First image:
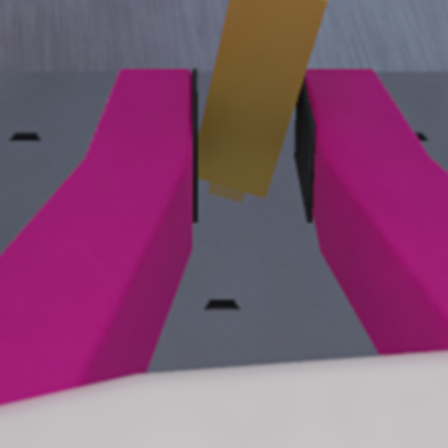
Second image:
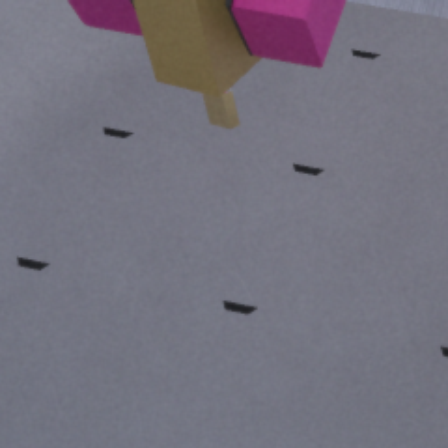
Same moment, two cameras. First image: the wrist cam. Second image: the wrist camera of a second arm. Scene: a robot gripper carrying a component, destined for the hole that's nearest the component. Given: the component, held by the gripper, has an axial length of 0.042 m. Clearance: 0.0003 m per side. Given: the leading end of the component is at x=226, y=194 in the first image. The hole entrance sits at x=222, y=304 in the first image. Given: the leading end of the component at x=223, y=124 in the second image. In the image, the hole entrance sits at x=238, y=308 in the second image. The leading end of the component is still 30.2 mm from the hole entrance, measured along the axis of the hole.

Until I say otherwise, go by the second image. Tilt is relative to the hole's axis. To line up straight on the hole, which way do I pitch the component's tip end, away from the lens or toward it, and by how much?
Away from the lens, 4.4°
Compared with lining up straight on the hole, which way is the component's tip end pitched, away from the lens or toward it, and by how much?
Toward the lens, 4.4°
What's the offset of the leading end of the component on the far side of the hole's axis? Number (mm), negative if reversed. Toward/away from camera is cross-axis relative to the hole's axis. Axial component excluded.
1.8
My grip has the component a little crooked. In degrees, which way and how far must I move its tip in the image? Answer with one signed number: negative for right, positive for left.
6.4°
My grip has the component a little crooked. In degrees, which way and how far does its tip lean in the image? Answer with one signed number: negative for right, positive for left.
-6.4°
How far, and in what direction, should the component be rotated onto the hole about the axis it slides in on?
14.7 degrees counterclockwise
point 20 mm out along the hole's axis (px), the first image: x=224, y=226
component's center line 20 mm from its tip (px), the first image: x=252, y=96
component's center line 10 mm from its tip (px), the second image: x=205, y=52
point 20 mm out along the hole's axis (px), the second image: x=224, y=198
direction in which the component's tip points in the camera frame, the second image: [0.11, 0.65, 0.75]
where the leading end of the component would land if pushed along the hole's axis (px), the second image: x=244, y=298
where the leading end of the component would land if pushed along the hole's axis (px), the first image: x=221, y=316
